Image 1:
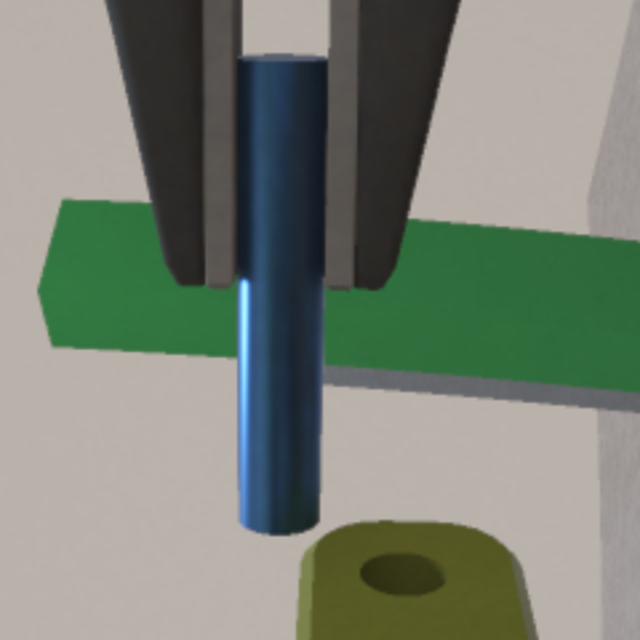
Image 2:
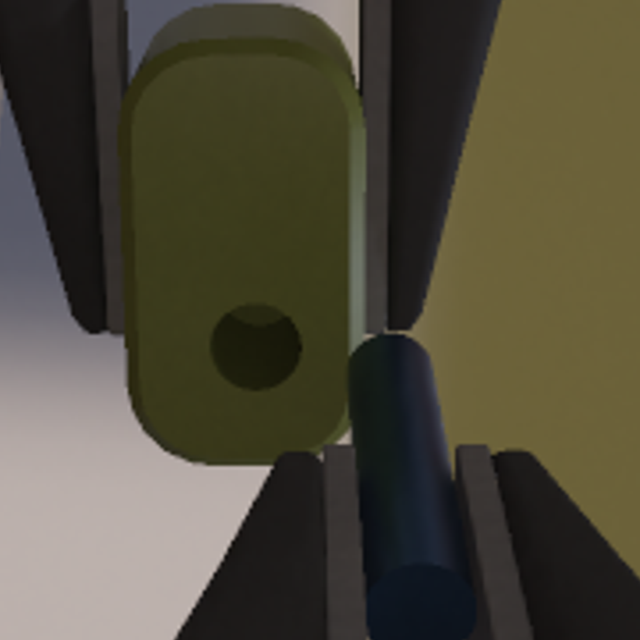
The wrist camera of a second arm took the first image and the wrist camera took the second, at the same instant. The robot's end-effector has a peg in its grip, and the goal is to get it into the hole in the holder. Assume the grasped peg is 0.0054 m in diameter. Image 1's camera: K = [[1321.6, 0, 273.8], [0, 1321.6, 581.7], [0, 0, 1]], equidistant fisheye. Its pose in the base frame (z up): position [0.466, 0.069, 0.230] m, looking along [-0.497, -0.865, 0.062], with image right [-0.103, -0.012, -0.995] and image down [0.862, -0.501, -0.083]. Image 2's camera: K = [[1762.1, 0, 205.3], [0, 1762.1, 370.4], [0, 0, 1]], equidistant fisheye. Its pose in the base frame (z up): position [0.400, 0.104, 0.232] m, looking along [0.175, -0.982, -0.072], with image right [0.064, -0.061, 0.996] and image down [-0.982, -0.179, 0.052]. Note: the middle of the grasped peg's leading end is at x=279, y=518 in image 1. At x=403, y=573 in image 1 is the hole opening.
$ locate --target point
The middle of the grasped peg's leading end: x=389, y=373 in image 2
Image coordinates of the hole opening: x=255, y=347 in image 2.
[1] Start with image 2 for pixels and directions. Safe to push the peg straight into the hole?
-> Not yet. Tilt the peg's tail end 3 degrees toward the viewer, pivoting on its tip. Move the peg 0.83 cm to the left and 0.10 cm toward the viewer. Then guide it straight in.
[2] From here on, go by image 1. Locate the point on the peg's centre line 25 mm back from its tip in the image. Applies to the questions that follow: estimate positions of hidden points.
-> x=282, y=138
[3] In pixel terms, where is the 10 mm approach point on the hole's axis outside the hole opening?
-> x=410, y=437
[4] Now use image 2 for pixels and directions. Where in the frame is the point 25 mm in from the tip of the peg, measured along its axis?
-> x=413, y=564
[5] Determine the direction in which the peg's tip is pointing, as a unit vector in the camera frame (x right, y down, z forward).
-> [0.05, -0.37, 0.93]
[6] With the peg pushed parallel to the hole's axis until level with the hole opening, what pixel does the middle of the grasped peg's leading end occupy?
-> x=386, y=353
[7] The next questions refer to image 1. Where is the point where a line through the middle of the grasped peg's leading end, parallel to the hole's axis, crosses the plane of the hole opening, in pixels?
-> x=279, y=567
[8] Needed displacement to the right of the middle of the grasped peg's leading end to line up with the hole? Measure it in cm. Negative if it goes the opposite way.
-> 0.84
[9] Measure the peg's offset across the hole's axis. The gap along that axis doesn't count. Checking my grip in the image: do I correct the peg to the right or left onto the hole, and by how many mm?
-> Right, 8.4 mm
